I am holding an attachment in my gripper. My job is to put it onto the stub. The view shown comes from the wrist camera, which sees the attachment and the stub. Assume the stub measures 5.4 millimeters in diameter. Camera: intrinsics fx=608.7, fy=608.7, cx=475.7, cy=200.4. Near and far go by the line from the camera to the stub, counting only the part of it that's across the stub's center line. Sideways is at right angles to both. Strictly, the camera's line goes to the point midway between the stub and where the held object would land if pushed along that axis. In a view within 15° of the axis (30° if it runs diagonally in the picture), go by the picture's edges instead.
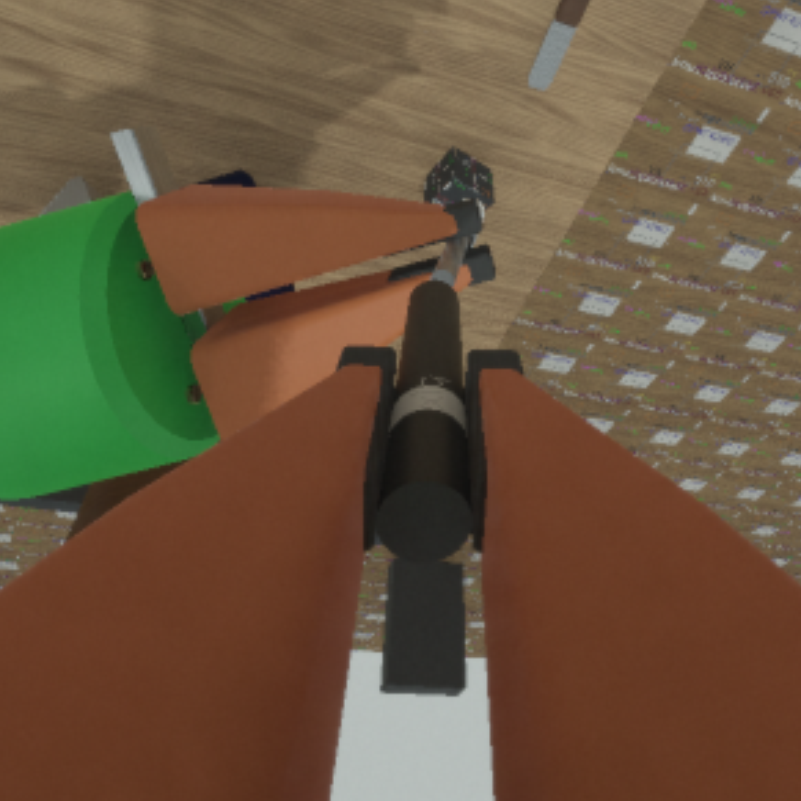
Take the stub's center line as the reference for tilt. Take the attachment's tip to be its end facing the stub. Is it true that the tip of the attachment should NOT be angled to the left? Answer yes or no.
yes
